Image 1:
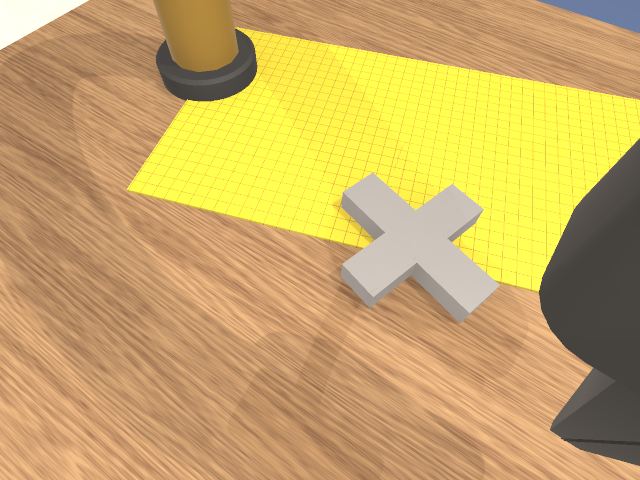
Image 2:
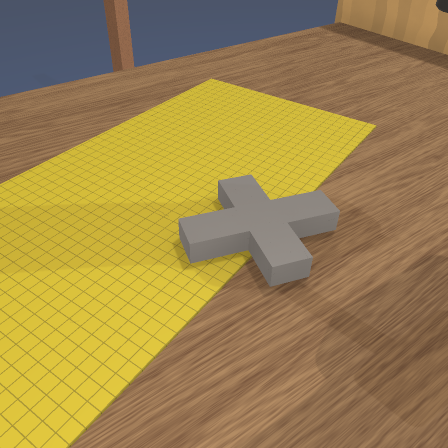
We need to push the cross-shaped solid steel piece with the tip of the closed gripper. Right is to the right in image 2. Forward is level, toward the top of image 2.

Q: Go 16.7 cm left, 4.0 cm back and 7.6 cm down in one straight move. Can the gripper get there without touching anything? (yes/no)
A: no
